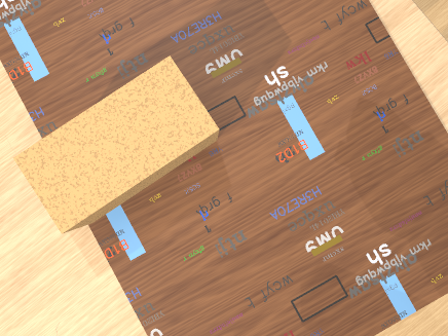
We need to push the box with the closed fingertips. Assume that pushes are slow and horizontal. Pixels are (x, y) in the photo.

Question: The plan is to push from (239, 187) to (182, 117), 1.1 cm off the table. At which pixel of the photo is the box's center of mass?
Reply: (127, 148)

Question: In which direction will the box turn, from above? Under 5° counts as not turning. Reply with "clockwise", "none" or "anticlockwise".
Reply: anticlockwise
